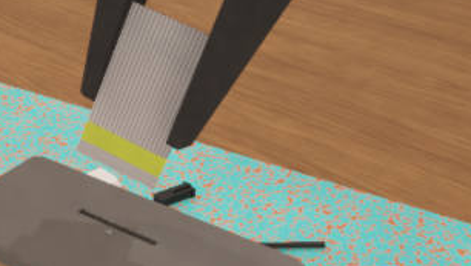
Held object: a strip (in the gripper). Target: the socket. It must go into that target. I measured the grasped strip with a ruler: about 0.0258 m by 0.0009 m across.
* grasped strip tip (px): [114, 169]
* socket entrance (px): [117, 226]
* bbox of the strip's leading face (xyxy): [76, 149, 153, 189]
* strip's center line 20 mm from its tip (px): [139, 108]
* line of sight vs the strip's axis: 67°
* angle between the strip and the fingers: 0°
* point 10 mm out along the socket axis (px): [118, 197]
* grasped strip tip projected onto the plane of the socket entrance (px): [113, 202]

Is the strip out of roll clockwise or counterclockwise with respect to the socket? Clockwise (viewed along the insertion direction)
counterclockwise

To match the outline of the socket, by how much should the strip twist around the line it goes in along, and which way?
Clockwise, 13°.

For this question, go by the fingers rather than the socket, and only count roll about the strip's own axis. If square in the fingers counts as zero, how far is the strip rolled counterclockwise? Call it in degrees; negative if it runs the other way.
11

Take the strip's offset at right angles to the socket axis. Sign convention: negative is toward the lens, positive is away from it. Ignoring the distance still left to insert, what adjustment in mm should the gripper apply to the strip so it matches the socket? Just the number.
-12.7

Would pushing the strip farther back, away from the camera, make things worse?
Yes

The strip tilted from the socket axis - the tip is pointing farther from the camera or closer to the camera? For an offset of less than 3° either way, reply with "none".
closer

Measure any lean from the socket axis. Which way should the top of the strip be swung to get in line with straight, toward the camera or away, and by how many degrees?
Toward the camera, 7°

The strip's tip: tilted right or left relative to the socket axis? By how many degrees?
19° left
